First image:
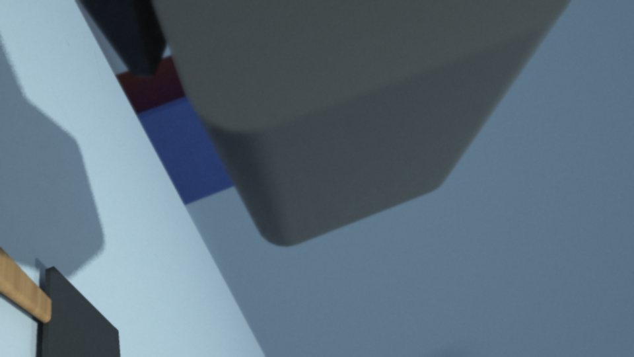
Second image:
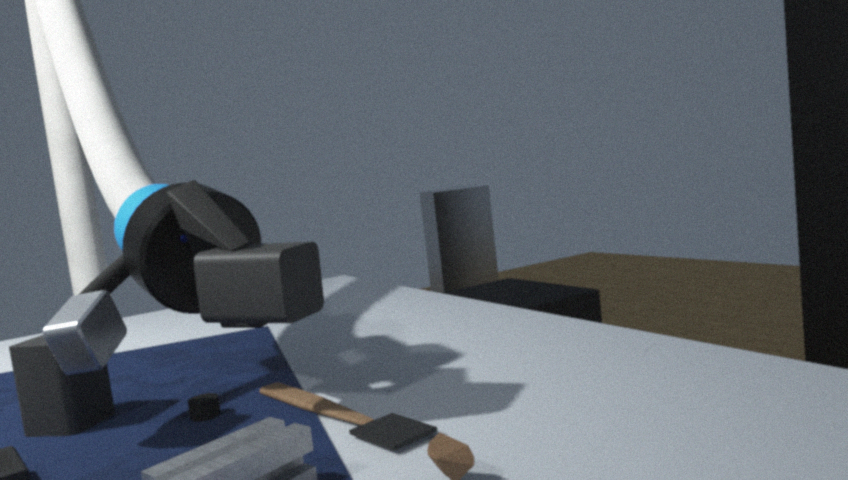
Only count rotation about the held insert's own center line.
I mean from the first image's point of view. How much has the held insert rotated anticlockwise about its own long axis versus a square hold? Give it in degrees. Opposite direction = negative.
22

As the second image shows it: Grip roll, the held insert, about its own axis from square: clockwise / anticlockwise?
Clockwise

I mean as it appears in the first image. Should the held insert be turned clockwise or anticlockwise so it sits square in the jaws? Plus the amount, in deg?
22° clockwise
